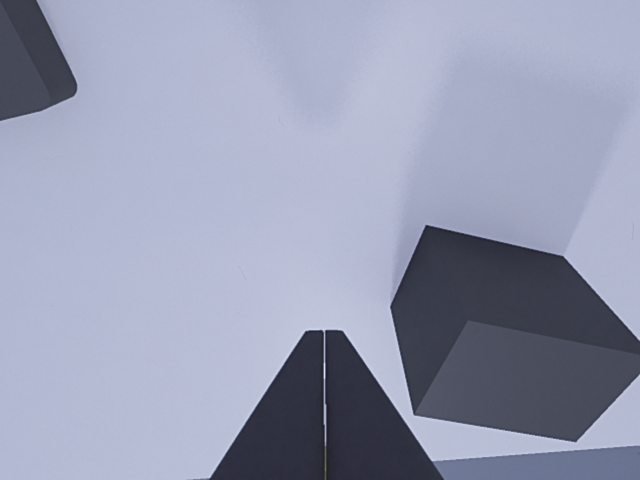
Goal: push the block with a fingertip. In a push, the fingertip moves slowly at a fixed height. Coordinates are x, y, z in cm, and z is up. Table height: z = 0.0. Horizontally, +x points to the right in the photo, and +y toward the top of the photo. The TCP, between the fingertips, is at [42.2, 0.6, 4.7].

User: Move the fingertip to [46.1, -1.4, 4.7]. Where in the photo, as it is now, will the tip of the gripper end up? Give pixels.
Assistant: [436, 377]

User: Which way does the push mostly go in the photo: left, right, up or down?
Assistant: right

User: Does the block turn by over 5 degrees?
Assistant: Yes.
